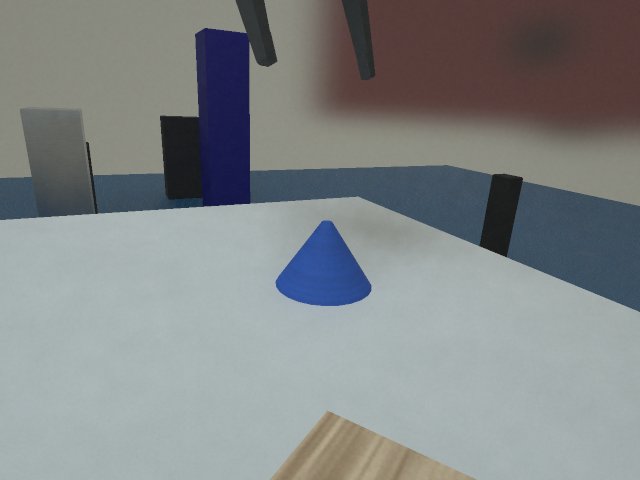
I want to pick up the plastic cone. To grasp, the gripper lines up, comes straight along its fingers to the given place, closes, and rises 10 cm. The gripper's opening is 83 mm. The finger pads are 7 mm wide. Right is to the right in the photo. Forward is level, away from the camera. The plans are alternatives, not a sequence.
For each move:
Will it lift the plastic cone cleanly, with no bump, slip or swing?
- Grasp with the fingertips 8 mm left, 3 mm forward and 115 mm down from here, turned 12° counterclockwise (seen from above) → No
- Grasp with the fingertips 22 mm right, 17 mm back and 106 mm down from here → No
